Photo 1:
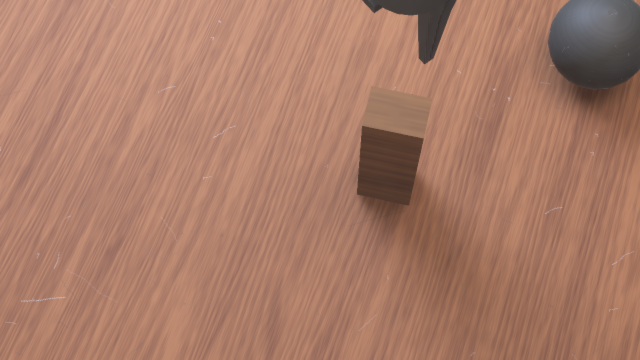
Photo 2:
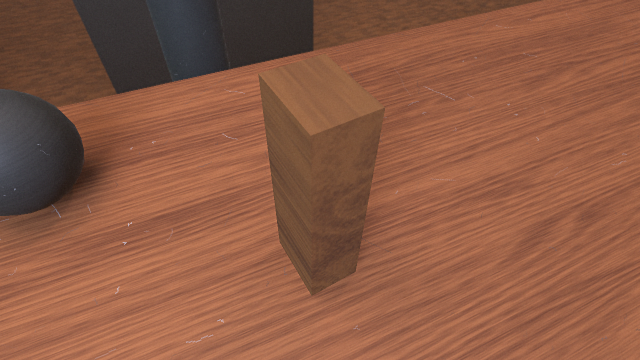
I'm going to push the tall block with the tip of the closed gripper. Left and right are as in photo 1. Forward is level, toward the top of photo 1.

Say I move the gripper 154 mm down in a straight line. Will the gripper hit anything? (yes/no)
yes
